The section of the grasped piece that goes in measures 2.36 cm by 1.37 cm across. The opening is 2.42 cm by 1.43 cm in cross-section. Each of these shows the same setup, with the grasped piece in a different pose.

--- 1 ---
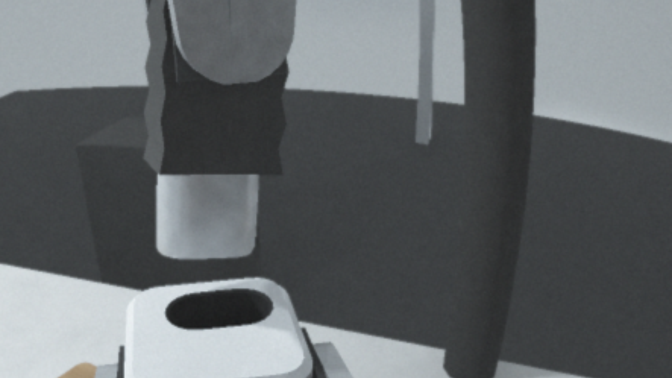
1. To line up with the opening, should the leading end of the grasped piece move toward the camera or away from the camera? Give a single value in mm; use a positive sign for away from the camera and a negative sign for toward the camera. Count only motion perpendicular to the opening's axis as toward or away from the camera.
-9.2

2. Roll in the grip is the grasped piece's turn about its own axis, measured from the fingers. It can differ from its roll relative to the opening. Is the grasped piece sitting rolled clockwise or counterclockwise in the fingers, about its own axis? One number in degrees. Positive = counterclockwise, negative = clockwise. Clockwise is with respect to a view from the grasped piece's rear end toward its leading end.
-0.7

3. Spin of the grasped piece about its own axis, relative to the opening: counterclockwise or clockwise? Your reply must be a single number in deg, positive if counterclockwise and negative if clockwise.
8.7

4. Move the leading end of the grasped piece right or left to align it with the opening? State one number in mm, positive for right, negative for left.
2.3

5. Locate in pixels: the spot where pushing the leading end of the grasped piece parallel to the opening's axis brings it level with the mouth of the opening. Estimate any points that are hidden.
(208, 287)

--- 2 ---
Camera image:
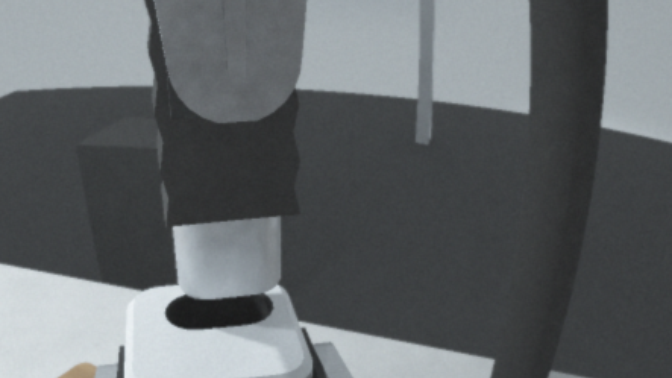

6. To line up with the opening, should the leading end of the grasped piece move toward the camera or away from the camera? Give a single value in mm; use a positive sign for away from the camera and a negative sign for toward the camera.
-1.2

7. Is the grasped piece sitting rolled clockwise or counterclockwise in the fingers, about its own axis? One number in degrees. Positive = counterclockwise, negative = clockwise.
0.0

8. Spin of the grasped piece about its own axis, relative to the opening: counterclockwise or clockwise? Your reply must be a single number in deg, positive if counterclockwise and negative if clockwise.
1.2

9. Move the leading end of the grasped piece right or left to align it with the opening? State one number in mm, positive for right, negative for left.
-2.8

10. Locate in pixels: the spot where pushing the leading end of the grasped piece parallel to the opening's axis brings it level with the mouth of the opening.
(230, 304)

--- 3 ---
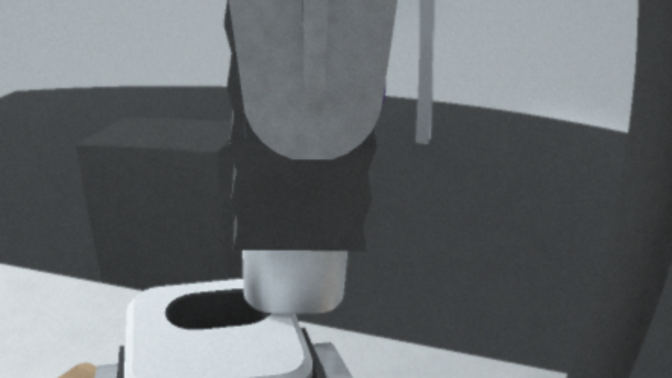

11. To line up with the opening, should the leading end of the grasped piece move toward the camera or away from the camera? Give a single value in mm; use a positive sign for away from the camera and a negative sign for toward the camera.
-2.9

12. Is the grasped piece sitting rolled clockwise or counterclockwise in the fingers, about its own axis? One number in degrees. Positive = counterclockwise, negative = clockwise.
0.0

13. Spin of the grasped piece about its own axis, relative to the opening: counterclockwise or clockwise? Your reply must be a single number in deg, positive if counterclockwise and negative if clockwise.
-9.4

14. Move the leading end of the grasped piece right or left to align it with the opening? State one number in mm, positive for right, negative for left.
-17.5

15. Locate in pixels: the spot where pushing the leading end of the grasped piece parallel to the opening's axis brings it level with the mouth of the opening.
(293, 300)

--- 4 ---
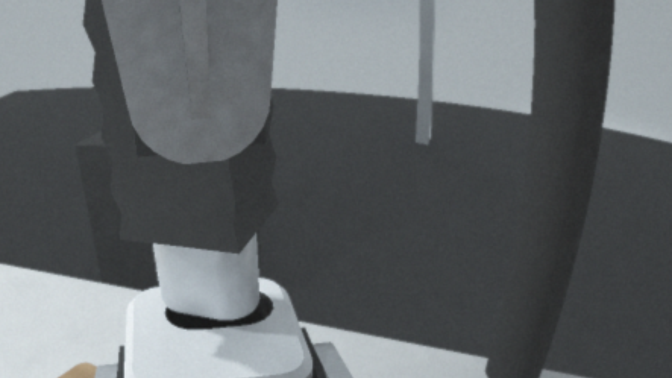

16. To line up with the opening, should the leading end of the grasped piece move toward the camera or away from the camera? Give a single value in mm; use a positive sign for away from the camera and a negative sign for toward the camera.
0.2

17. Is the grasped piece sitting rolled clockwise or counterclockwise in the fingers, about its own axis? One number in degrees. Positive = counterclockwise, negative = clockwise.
-29.2

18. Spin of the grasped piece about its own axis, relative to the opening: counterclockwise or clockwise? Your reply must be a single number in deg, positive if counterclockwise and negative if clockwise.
-29.4

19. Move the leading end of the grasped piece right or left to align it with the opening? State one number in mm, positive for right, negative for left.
2.0

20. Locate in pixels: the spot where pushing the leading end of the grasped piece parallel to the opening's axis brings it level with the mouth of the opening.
(210, 309)

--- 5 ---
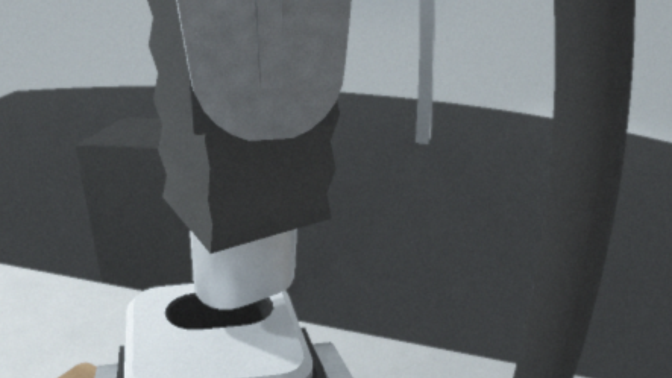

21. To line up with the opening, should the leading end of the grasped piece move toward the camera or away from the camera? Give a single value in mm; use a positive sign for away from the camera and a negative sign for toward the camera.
0.8

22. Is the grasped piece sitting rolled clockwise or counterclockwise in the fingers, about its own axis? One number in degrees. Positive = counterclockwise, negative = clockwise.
19.2

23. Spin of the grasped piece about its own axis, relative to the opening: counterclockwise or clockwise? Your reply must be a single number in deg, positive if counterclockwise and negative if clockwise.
19.2

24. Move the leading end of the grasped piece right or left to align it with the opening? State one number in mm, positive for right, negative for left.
-6.1

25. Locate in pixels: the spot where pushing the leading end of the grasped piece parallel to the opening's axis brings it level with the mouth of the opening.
(245, 309)

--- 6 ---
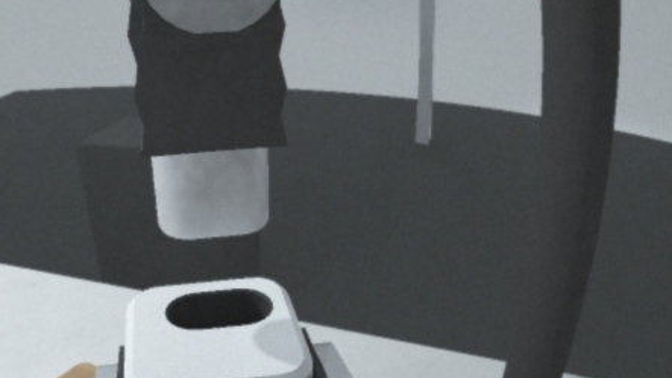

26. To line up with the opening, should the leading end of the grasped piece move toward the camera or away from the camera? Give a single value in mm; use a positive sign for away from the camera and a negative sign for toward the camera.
0.0

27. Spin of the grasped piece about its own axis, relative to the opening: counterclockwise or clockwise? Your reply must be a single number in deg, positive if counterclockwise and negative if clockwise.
0.0

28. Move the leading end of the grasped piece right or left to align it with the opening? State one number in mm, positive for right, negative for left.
0.0

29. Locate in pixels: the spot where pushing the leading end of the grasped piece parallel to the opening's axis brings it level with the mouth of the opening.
(219, 308)

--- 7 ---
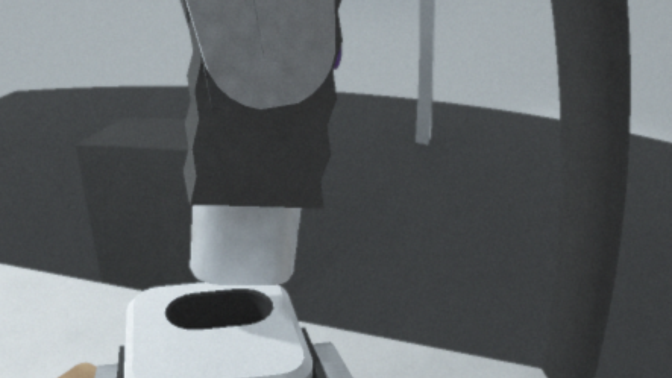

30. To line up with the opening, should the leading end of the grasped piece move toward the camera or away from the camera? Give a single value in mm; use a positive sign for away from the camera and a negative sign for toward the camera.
-1.8

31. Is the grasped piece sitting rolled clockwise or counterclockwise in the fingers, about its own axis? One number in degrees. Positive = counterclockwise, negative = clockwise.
-0.2

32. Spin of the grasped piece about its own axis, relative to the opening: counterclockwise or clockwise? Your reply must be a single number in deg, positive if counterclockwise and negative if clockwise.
0.0

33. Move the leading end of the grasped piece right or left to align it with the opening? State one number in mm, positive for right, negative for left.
-5.6

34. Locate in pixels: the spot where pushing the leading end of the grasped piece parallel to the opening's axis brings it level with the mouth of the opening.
(242, 302)

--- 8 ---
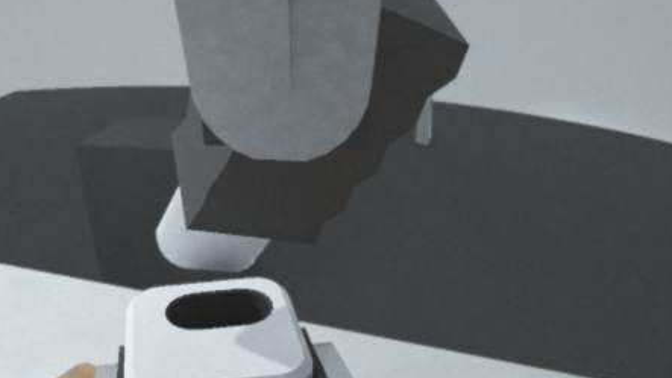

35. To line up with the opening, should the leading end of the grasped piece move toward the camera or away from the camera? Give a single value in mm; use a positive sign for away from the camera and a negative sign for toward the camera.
-2.0

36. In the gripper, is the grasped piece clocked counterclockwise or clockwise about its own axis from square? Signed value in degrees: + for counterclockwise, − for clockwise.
30.8

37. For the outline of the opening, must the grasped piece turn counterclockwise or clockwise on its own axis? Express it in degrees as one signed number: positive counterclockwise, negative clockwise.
-7.4

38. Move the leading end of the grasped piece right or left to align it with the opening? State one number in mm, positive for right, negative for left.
2.2

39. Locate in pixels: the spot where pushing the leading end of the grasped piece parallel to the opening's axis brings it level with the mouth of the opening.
(209, 304)
